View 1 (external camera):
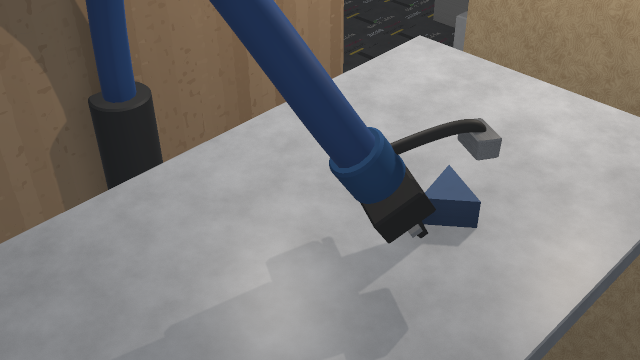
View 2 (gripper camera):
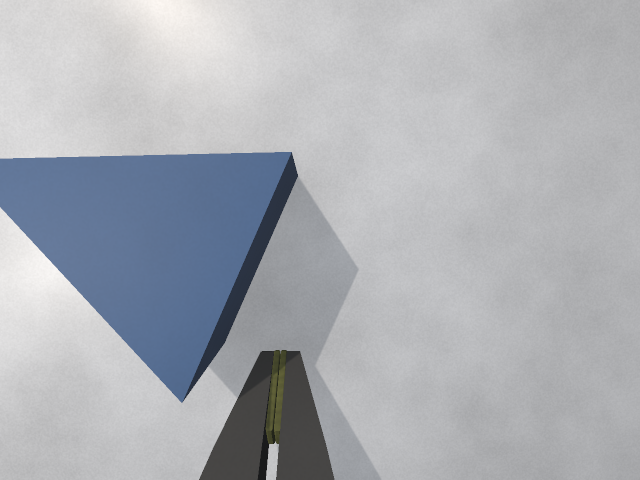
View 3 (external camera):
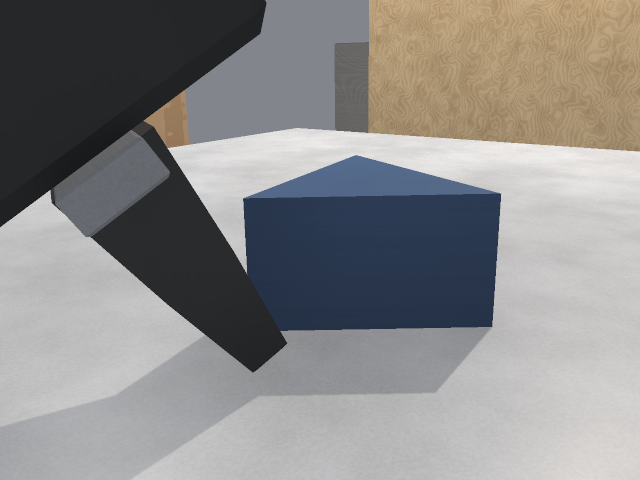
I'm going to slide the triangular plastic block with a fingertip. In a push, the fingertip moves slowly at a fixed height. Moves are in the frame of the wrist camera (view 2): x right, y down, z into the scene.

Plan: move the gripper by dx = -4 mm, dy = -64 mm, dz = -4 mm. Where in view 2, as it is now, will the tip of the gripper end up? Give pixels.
(267, 174)

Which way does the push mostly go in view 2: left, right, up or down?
up

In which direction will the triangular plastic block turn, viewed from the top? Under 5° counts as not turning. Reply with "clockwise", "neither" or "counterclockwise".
counterclockwise

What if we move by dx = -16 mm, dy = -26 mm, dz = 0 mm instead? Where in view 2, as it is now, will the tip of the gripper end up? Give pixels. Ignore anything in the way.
(235, 284)

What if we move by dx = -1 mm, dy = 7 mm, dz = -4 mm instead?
(276, 382)
